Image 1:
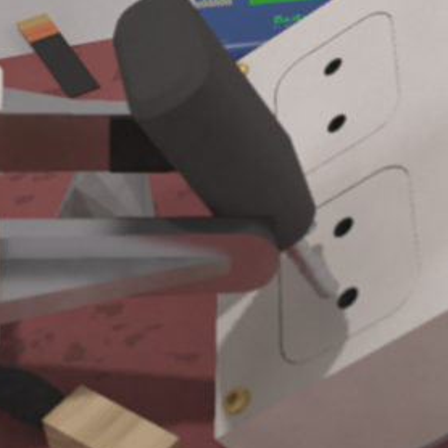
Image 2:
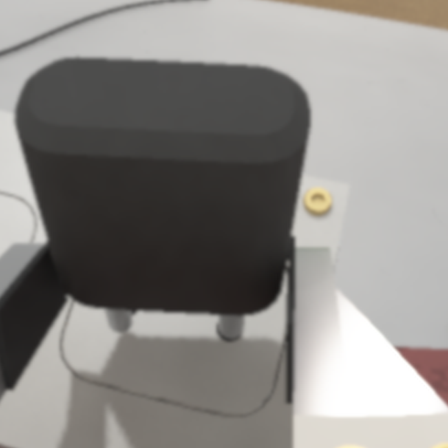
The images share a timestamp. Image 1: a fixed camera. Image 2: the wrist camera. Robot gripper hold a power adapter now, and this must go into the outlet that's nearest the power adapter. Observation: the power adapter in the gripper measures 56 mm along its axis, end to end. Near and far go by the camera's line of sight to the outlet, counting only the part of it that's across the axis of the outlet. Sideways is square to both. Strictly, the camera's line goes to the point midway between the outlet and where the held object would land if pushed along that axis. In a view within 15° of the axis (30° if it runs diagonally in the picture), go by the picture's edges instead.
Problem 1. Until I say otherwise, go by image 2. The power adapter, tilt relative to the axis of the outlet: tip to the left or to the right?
Left
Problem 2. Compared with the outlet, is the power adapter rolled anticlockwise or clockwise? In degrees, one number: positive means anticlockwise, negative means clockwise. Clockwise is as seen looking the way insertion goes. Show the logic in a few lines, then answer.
Across its tip, its midline runs from (108, 322) to (243, 328)
Matched to the outlet, that would run from (111, 310) to (241, 341)
So it's rolled about 12° anticlockwise
Final answer: 12
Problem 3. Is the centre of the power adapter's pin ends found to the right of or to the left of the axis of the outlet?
Left
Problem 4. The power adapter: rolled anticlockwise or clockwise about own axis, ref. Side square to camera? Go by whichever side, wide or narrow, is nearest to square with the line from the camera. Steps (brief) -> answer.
Across its tip, its midline runs from (108, 322) to (243, 328)
Square to the camera, that would run from (108, 330) to (242, 320)
So it's rolled about 8° clockwise
Final answer: Clockwise
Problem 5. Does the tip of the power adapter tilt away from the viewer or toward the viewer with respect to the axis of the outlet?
Toward
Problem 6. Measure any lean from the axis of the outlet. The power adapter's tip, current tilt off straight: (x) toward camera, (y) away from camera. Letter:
x
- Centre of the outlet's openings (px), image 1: (345, 261)
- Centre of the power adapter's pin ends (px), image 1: (318, 259)
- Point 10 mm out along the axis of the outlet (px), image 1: (312, 231)
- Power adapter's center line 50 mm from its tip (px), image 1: (172, 69)
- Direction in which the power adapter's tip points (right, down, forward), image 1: [0.45, 0.63, 0.63]
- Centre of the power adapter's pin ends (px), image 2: (175, 326)
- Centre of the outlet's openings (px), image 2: (177, 316)
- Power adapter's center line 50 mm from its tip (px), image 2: (162, 130)
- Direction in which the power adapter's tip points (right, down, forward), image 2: [-0.10, 0.66, 0.75]
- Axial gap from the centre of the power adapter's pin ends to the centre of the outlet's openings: 4.3 mm
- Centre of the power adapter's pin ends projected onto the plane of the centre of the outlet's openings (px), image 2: (177, 333)
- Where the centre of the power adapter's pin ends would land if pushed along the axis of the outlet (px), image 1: (332, 272)
